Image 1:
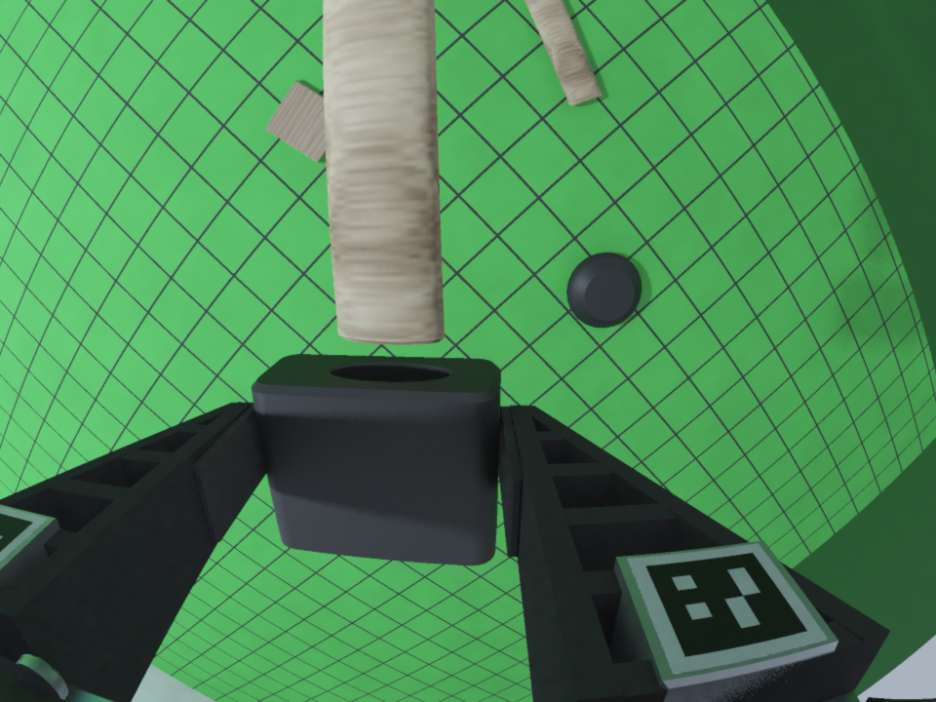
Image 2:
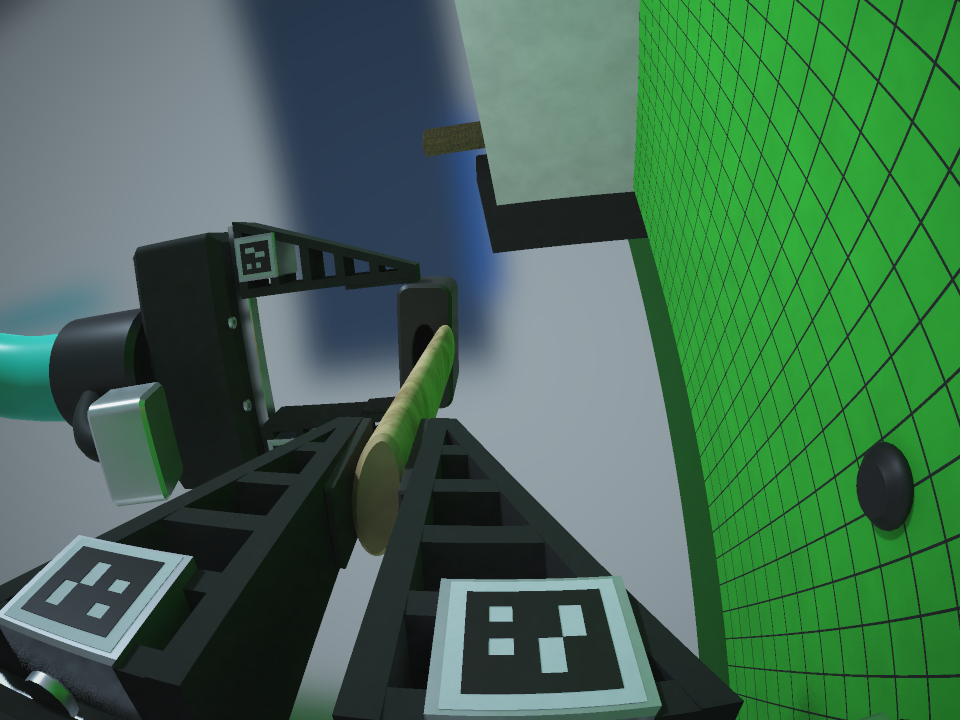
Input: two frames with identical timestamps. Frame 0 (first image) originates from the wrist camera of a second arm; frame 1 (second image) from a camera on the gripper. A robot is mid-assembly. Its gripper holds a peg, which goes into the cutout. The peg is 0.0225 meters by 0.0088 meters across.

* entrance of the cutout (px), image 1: (389, 371)
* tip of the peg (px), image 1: (390, 339)
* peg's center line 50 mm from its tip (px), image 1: (378, 81)
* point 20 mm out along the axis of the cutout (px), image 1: (384, 266)
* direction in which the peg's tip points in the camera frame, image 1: [0.02, 0.95, 0.32]
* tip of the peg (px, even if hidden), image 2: (442, 355)
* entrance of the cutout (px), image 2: (425, 355)
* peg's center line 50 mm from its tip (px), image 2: (425, 392)
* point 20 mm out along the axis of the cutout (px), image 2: (418, 368)
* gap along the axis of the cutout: 4.3 mm
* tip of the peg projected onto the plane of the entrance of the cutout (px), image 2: (443, 352)
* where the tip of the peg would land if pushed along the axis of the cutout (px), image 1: (391, 359)
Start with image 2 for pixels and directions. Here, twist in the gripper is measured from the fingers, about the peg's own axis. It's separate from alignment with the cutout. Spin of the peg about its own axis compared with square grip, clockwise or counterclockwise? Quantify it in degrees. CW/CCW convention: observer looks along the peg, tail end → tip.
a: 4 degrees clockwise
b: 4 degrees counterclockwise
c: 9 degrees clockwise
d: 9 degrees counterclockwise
c
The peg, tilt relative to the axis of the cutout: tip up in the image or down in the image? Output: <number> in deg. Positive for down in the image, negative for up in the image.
1
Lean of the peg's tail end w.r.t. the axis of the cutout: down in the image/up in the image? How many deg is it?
up, 1 degree
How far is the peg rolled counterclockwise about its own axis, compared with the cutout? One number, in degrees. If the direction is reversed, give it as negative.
-9
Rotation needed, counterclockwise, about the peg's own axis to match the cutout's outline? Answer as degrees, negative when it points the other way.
9
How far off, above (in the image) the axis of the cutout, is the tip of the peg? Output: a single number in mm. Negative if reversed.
1.1
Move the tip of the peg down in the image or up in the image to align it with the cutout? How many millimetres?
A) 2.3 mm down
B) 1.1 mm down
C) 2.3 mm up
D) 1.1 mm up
B
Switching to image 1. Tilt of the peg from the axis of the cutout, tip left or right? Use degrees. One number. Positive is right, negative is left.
1
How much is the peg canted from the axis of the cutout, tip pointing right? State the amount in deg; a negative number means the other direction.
1
